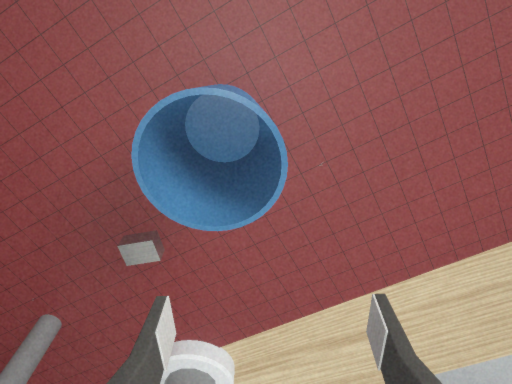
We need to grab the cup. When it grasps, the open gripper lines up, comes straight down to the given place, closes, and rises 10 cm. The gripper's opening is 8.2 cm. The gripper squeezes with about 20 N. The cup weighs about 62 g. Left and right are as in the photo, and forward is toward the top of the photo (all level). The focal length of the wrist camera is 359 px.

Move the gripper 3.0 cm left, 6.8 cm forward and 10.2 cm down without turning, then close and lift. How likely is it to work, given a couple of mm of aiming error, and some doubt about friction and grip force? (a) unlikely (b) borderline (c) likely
b

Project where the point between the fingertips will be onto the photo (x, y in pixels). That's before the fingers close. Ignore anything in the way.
[217, 93]

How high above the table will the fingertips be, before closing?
4.5 cm

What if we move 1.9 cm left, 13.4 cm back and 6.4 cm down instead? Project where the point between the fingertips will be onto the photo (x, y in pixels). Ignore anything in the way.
[240, 376]

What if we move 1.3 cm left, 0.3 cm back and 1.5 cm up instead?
[235, 349]

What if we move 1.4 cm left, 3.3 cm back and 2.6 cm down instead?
[241, 320]

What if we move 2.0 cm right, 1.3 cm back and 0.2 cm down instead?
[314, 333]
